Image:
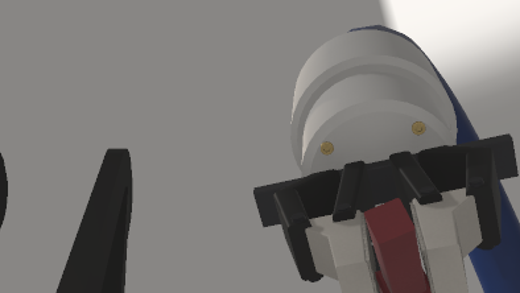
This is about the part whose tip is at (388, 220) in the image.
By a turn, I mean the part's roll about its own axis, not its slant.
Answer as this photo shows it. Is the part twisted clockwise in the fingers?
no

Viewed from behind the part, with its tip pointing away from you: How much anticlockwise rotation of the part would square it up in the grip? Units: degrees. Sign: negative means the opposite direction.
13

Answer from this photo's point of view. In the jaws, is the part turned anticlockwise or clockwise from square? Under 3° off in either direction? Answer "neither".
anticlockwise

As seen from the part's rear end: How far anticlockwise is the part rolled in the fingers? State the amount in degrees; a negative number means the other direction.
-13
